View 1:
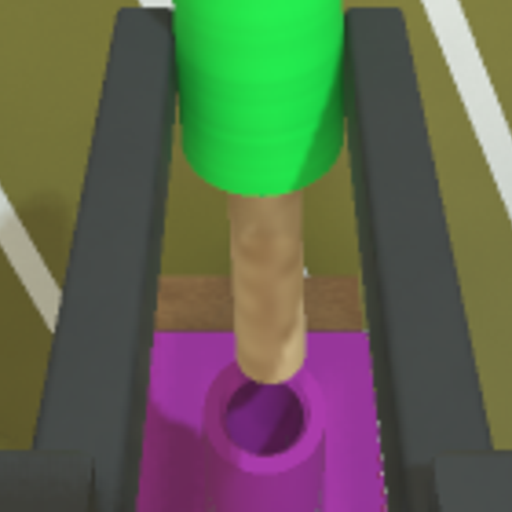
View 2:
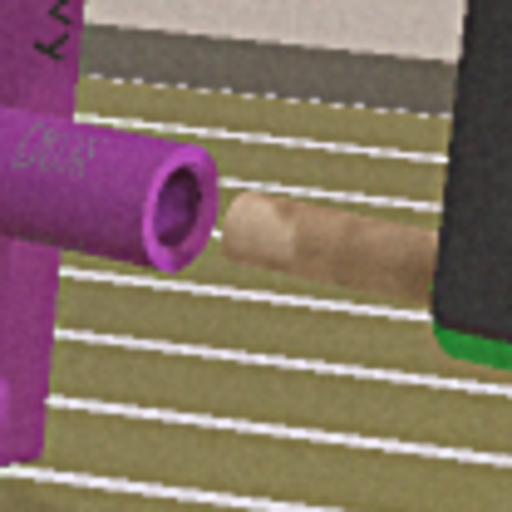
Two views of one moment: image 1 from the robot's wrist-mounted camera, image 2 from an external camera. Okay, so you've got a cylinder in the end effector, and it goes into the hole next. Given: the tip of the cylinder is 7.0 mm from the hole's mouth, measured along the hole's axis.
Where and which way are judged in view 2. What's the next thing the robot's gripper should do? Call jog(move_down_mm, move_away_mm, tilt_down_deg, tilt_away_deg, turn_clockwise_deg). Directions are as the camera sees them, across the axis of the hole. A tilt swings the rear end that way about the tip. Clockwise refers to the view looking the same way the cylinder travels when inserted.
jog(-0.5, 0.4, -1, -2, 0)
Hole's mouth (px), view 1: (264, 410)
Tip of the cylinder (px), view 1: (270, 351)
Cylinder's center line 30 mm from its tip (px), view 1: (260, 77)
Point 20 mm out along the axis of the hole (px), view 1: (265, 243)
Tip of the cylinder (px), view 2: (242, 226)
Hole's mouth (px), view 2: (182, 208)
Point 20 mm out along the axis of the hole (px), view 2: (367, 247)
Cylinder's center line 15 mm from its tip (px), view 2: (385, 259)
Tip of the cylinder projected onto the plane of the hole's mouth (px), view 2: (178, 213)
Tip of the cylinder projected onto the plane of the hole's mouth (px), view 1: (270, 406)
